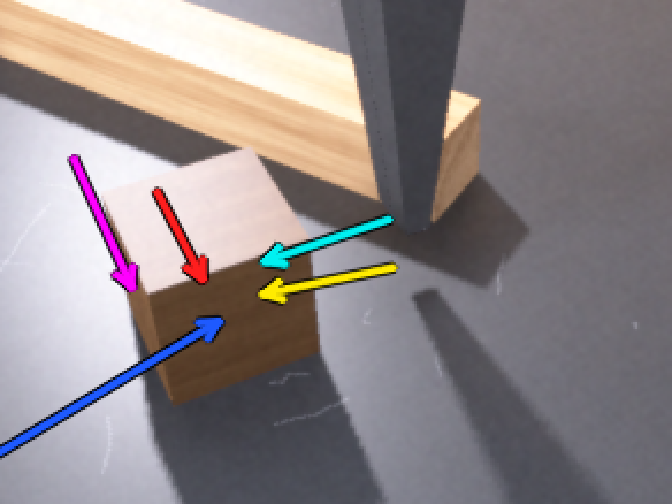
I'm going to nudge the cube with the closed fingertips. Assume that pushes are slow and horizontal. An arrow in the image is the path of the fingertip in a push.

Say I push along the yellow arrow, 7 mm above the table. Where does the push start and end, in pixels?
From (393, 267) to (263, 294)

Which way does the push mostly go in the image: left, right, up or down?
left

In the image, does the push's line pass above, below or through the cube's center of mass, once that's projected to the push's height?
Through it

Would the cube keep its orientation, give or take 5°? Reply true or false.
true
